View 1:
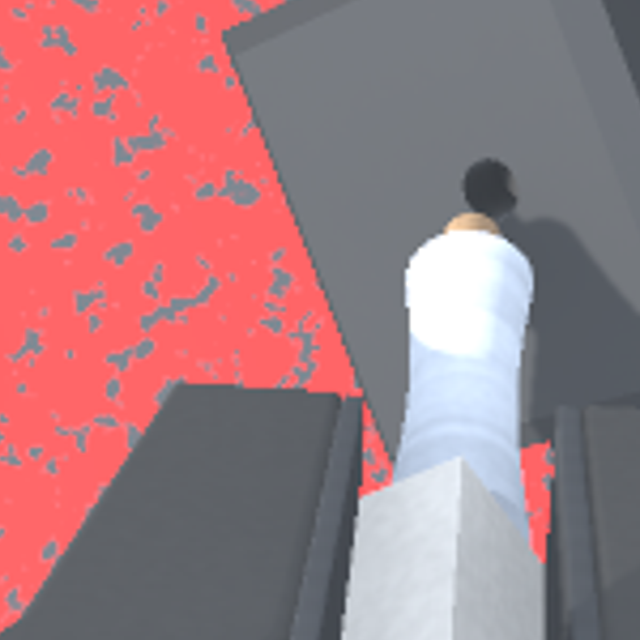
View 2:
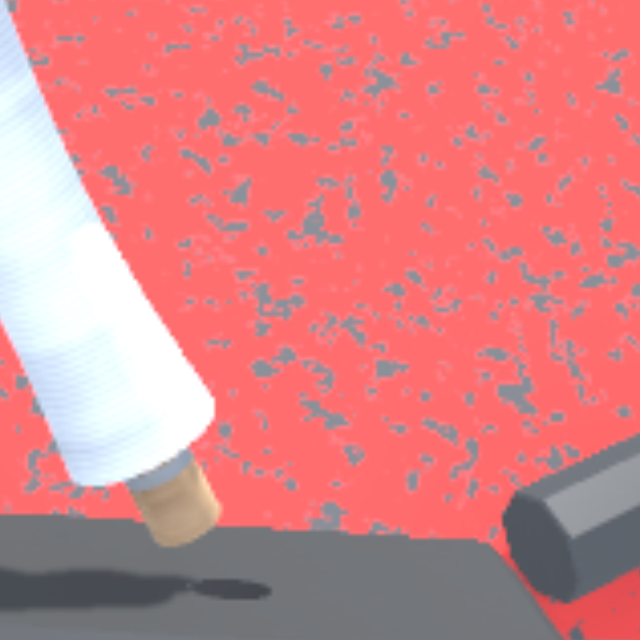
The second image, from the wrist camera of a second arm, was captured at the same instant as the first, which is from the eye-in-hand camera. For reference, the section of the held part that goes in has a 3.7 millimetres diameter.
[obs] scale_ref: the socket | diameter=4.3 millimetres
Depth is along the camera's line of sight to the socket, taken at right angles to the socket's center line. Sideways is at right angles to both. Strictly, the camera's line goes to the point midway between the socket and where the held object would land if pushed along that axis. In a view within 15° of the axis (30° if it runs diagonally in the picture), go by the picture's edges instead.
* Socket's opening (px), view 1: (490, 189)
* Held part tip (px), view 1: (472, 235)
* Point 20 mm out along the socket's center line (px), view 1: (320, 266)
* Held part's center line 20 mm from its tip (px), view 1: (460, 435)
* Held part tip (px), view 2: (188, 525)
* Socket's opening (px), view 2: (231, 589)
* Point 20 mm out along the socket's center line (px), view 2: (254, 188)
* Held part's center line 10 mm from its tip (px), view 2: (99, 360)
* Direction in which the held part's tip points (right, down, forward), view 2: [0.42, 0.81, 0.40]
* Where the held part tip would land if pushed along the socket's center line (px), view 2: (185, 583)
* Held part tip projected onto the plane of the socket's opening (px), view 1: (494, 224)
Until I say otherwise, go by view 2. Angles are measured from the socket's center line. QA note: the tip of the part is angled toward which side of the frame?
Right
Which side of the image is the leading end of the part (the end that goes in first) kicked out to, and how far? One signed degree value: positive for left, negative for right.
-28°
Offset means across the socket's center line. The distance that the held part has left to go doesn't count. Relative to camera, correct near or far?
Near
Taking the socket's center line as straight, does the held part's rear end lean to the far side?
No
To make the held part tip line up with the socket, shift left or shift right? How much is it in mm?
2.3 mm right
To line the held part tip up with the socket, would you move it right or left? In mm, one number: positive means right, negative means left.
2.3
